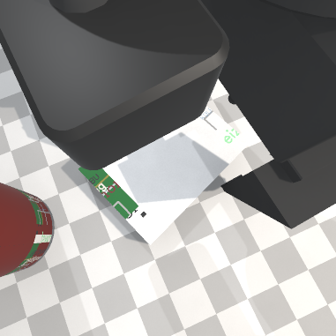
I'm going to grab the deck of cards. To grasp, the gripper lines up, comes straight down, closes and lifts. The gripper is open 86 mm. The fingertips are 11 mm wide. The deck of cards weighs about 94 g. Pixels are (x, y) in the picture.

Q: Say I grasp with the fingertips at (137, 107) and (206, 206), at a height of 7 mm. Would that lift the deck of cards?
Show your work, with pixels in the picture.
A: Way in: clear.
The fingers overlap it by 12 mm from their tips.
Width at the pads: 69 mm
Once gripped, the pads press on it about 10° from head-on.
Weight: about 94 g
Center of mass: (163, 159), 7 mm horizontally from the middle of where it's gripped
The pads can hold that.
Answer: Yes.
